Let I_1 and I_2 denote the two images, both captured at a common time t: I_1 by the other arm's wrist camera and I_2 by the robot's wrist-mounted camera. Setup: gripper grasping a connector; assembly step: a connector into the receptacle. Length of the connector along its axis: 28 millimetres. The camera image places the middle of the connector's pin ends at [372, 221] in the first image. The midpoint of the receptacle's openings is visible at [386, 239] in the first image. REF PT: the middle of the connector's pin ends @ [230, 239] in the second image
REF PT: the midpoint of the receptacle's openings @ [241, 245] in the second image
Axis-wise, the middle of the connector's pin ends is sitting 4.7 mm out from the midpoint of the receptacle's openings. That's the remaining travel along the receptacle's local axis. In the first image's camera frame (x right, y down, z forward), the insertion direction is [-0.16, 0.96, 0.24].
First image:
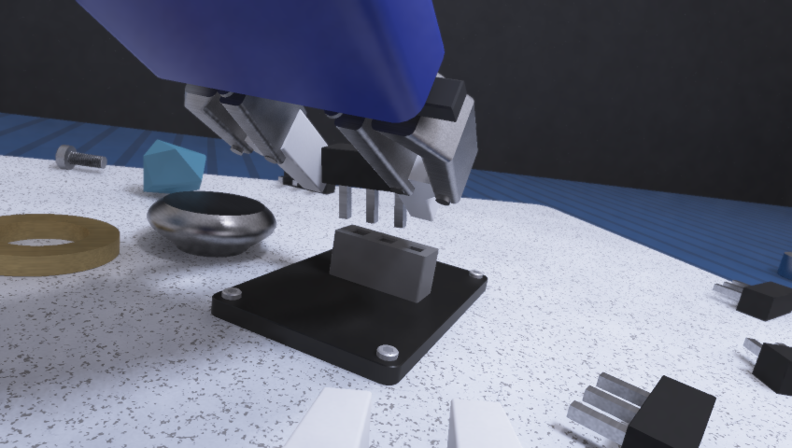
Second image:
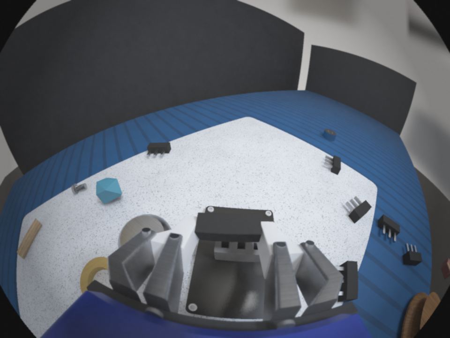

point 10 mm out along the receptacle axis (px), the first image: [390, 214]
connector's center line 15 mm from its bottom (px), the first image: [372, 184]
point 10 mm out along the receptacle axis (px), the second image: [242, 239]
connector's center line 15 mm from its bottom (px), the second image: [229, 232]
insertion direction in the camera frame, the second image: [-0.02, 0.78, 0.63]
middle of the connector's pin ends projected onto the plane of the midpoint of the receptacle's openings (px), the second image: [230, 242]
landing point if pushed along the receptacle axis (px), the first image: [370, 233]

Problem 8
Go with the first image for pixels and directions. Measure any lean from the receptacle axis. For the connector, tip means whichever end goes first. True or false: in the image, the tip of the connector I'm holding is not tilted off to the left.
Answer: True

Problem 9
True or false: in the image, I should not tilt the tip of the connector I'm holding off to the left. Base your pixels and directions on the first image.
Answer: False

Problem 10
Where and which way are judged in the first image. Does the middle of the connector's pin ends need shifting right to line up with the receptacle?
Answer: yes

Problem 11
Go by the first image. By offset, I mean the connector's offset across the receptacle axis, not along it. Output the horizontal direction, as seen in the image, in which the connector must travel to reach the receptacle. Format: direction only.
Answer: right

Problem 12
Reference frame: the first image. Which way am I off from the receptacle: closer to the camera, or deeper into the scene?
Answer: Deeper into the scene.

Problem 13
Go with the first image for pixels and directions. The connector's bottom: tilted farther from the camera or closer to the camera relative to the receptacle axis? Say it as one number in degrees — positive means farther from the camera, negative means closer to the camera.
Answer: +4

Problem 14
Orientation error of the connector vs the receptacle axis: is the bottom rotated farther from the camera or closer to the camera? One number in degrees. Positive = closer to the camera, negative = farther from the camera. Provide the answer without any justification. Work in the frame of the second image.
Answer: -7

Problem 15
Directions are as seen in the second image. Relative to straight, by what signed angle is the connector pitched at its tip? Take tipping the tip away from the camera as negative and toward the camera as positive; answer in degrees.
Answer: -7°
